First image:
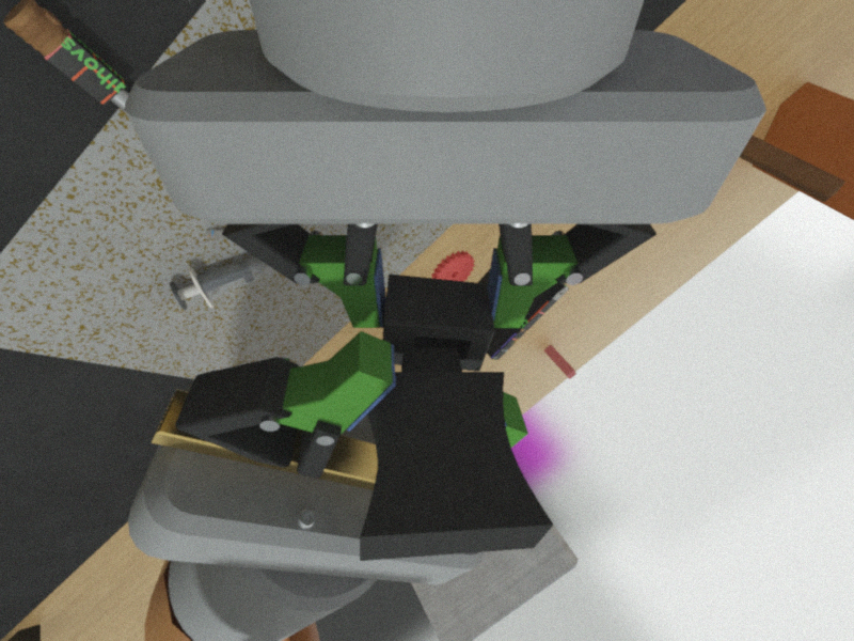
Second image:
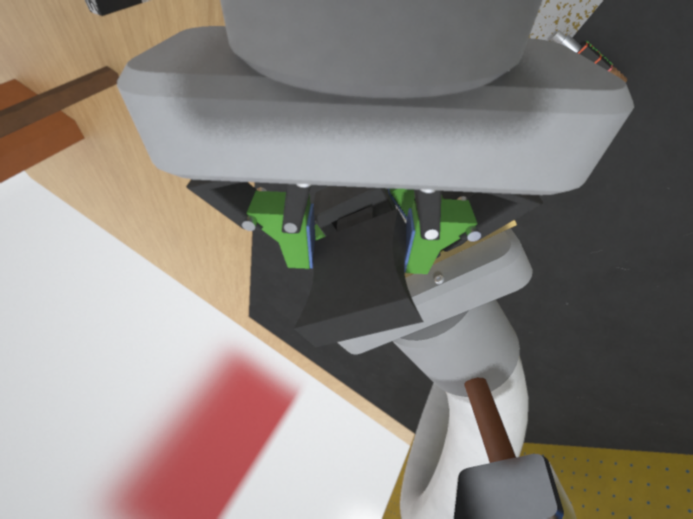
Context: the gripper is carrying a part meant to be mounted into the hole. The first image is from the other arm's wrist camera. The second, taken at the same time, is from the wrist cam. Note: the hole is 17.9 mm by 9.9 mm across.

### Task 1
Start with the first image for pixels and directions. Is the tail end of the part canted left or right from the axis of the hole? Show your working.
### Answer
Tip at [428, 357]
50 mm back along its center line: [451, 517]
If it were straight, that would be at [430, 523]
The difference has a component of 21.3 px right
At about 4.29 px/mm, that's 21.3 / 4.29 = 5.0 mm
Its tail end leans asin(5.0 / 50) = 6° that way, so its tip points left
Answer: Right
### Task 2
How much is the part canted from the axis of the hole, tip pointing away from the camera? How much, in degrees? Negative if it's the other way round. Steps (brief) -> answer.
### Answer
If it were straight, the part would be seen about 51° from end-on
It's seen about 48° from end-on
Its tail end leans 51 - 48 = 3° towards the camera, so its tip points away from the camera
Answer: 3
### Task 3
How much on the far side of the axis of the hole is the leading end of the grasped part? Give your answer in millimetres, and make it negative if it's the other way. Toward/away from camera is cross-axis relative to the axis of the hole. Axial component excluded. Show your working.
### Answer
The first image: tip at [428, 357], hole at [441, 348]
The second image: tip at [359, 219], hole at [352, 222]
Let g be the gap along the axis, d the offset away from the first image's camera, and s the offset to the right in the first image
s ≈ -4.2 mm
In the first image it looks 2.7 mm out along the axis: 0.76 g + 0.65 d + 0.01 s = 2.7
In the second image it looks -1.2 mm out along the axis: 0.56 g - 0.68 d + 0.47 s = -1.2
Solving: g = 2.7 mm, d = 1.1 mm
Answer: 1.1
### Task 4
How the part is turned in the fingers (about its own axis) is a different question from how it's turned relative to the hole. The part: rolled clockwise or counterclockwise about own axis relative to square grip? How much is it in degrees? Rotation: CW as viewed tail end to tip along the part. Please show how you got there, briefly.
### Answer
Across its tip, its midline runs from [403, 357] to [453, 357]
Square in the fingers, that would run from [407, 348] to [448, 365]
So it's rolled about 30° counterclockwise
Answer: Counterclockwise, 30°
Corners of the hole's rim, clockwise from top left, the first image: [415, 336], [471, 340], [465, 360], [412, 355]
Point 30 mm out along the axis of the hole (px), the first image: [444, 432]
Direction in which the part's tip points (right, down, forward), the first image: [-0.10, -0.67, 0.74]
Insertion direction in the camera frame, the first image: [0.00, -0.71, 0.70]
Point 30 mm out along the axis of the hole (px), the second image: [354, 265]
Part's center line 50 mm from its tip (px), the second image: [357, 312]
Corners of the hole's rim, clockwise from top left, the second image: [331, 222], [365, 206], [374, 223], [341, 237]
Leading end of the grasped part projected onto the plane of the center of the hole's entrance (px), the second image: [359, 216]
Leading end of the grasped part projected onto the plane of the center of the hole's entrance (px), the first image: [428, 350]
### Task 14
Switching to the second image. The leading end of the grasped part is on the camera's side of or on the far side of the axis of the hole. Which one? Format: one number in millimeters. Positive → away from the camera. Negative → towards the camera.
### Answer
-3.2
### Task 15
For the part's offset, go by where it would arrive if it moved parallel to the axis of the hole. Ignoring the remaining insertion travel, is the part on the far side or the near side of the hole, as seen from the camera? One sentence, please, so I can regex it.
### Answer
It is on the near side.
